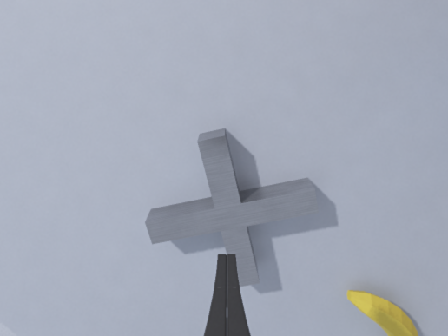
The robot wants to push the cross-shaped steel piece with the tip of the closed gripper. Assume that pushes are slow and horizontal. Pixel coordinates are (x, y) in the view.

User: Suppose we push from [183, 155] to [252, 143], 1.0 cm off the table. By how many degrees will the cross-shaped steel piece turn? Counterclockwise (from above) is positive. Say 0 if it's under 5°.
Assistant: -30
